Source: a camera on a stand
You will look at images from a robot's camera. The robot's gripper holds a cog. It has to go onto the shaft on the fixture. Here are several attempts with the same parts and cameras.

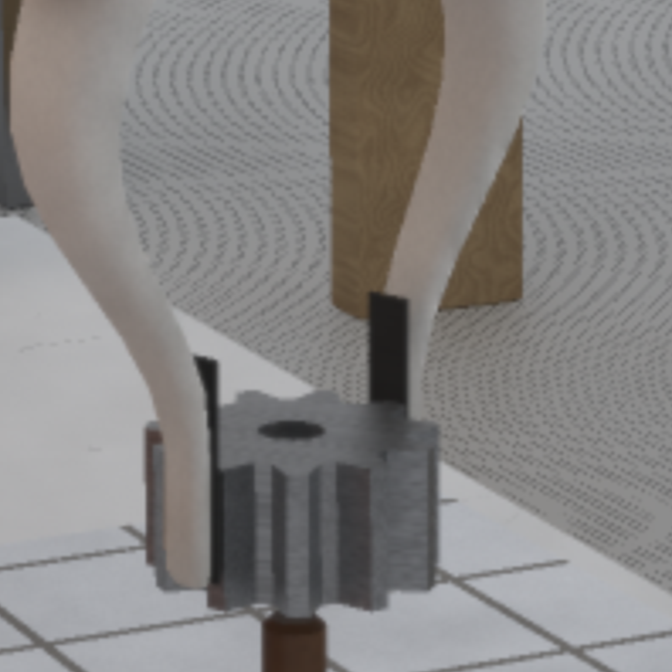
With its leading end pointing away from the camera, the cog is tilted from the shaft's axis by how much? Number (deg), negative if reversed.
0
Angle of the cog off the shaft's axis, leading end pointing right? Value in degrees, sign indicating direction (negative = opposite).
0
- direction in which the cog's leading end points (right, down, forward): [0.03, 0.99, 0.16]

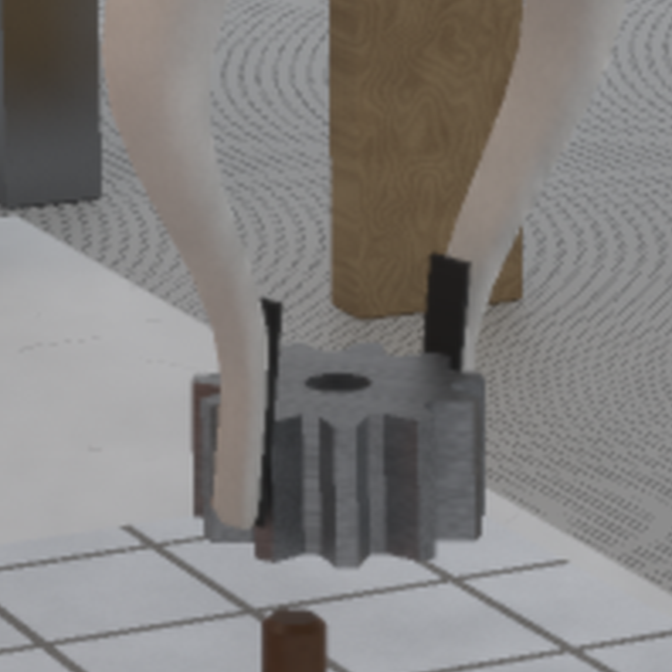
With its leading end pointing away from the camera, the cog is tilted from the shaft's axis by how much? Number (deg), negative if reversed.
1
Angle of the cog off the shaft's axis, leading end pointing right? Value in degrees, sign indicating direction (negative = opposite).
0
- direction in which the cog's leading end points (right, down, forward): [0.04, 0.98, 0.17]

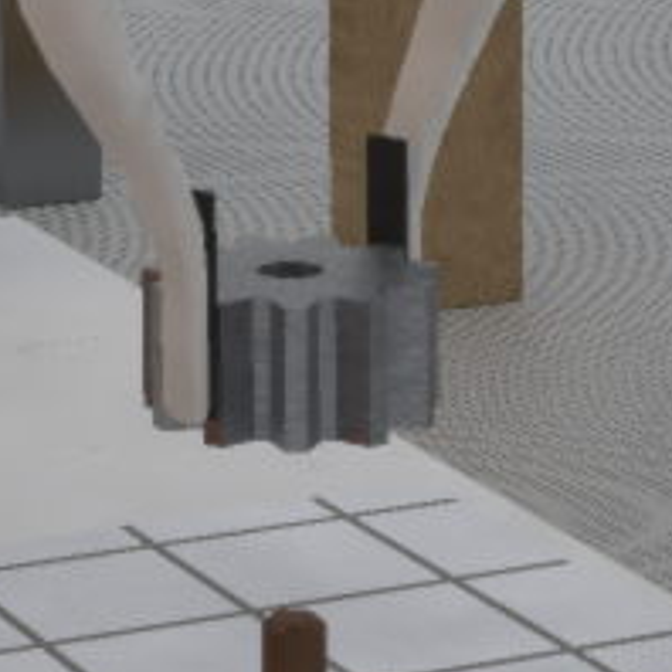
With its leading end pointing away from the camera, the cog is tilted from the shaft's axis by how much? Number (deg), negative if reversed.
0
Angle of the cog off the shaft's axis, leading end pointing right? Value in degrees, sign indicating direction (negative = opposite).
0
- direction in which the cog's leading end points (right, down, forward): [0.03, 0.99, 0.16]
